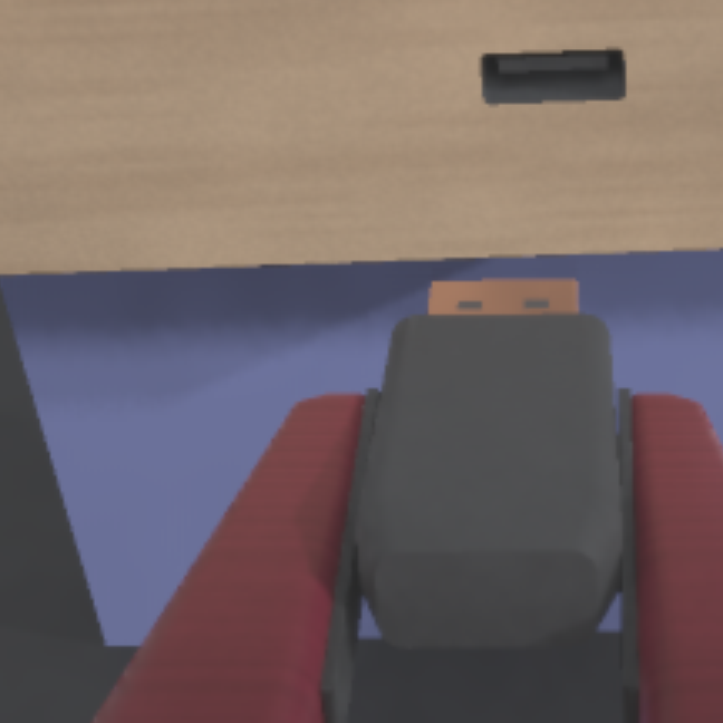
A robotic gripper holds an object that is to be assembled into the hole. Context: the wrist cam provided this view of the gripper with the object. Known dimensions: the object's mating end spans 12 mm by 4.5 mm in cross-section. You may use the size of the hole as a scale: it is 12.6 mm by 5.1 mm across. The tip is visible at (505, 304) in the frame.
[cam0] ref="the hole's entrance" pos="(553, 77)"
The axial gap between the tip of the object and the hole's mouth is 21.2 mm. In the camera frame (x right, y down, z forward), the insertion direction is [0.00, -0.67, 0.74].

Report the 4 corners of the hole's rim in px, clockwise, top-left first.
(479, 54), (624, 48), (626, 99), (483, 105)
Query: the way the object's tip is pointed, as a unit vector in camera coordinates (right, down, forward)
[-0.01, -0.44, 0.90]
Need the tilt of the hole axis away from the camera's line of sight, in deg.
31.3 degrees
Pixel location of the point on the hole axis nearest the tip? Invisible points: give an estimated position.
(551, 217)
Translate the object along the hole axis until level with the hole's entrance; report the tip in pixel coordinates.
(510, 160)
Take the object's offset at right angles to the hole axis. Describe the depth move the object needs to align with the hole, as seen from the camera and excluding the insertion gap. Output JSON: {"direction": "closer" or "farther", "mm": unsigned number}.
{"direction": "closer", "mm": 9}
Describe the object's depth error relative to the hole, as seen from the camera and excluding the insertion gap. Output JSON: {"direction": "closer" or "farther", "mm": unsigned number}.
{"direction": "farther", "mm": 9}
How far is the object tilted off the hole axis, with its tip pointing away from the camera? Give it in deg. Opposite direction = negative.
16.0
